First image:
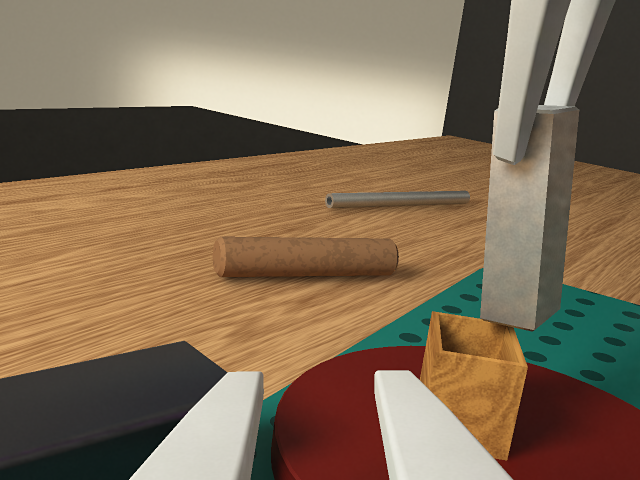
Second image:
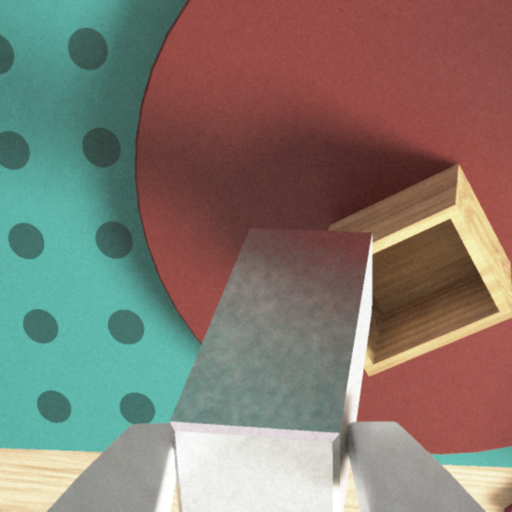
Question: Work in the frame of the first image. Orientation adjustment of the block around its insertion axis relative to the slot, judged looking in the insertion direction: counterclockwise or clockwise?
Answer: counterclockwise

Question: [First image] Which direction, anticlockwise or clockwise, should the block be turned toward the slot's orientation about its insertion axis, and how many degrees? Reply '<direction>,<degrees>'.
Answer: anticlockwise,29

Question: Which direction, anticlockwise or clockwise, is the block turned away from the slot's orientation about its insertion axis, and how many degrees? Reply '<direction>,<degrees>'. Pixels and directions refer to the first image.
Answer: clockwise,29

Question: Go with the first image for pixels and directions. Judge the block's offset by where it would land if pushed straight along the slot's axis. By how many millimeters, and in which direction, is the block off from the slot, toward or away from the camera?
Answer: 17 mm away from the camera

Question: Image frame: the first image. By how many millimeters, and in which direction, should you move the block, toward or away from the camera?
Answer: 17 mm toward the camera

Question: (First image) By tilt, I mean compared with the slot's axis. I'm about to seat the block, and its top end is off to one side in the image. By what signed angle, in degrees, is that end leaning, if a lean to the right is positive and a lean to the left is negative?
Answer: -7°

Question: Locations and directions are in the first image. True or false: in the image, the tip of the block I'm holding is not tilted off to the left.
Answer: True

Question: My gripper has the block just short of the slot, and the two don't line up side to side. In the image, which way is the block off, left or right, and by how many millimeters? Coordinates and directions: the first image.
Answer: Right, 12 mm

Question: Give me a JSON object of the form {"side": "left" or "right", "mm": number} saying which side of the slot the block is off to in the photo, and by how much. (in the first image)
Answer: {"side": "right", "mm": 12}

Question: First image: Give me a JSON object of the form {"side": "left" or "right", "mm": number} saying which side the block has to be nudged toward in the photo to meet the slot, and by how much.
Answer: {"side": "left", "mm": 12}
